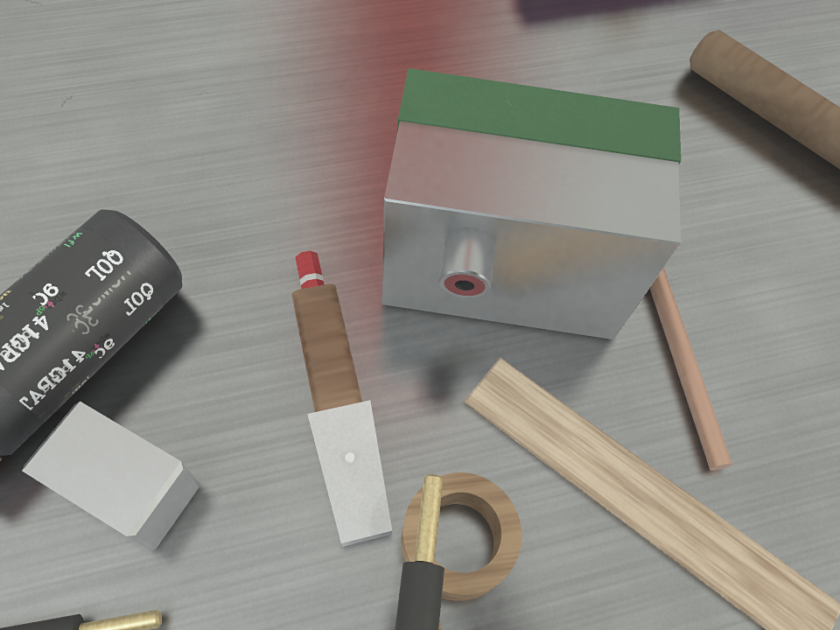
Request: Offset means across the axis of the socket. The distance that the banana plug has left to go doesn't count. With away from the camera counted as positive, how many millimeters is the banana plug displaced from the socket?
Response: 1 mm
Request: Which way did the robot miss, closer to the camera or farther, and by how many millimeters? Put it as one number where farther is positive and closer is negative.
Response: +1 mm
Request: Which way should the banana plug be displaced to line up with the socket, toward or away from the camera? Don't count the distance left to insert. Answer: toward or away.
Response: toward
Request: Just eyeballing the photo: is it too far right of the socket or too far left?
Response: It's too far left.
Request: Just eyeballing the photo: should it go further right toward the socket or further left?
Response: It should go further right.
